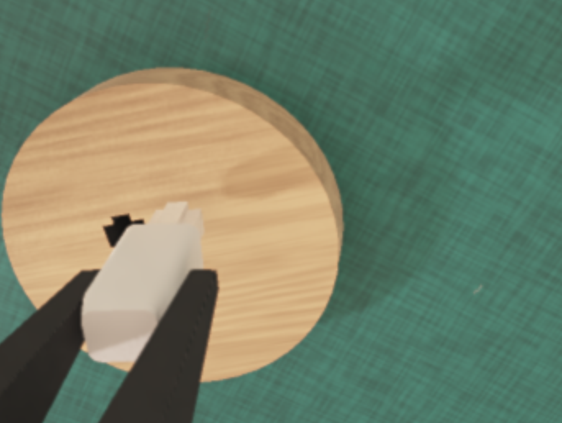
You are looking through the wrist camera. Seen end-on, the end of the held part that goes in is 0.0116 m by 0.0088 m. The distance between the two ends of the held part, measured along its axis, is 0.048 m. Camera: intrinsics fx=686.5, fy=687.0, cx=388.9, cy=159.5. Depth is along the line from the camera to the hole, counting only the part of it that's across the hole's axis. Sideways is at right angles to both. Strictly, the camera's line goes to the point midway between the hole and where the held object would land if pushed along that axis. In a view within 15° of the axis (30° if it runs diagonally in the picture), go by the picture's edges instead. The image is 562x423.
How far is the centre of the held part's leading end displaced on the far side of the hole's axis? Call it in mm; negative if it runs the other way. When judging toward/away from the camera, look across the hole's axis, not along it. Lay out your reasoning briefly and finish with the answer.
Tip at [180, 220], hole at [126, 233]
Gap along the axis ≈ 7.5 mm
Pushed straight in, it lands at [188, 208]
Its miss has a component of 54.9 px closer to the camera
Scale that way ≈ 3.21 px/mm
Offset = 54.9 / 3.21 = 17.1 mm
Answer: -17.1

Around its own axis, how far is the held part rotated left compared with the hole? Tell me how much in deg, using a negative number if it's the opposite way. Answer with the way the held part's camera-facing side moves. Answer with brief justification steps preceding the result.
Across its tip, its midline runs from [157, 221] to [203, 220]
Matched to the hole, that would run from [158, 225] to [202, 216]
So it's rolled about 11° right
Answer: -11

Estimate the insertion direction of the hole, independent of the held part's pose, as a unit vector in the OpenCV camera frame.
[0.01, -0.36, 0.93]

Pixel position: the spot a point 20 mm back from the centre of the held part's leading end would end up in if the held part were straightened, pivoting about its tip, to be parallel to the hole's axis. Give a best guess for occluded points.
[154, 259]
